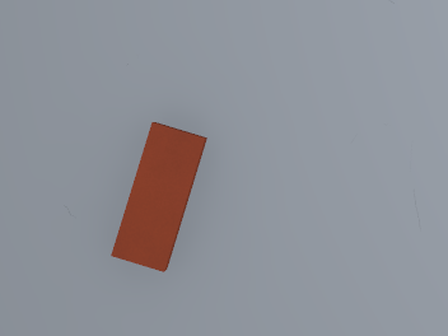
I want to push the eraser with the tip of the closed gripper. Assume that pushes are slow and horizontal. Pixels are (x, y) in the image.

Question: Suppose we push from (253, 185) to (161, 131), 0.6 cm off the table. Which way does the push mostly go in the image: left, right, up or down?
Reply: left

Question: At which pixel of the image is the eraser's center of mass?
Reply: (159, 196)

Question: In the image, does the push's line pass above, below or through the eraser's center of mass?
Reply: Above it

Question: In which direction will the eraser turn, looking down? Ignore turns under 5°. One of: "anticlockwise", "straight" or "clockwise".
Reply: anticlockwise
